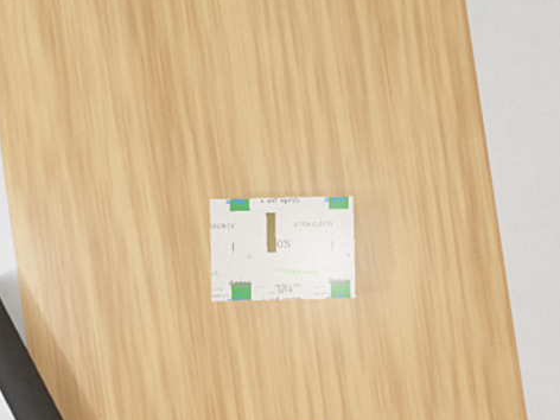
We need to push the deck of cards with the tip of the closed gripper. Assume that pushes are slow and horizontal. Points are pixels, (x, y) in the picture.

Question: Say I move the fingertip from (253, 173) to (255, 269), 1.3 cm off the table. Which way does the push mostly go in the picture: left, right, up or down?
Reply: down

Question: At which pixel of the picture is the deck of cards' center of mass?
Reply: (284, 249)

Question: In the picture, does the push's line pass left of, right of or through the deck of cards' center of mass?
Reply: Left of it

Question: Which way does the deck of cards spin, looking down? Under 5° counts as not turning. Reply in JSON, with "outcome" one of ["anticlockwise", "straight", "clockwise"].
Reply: {"outcome": "anticlockwise"}
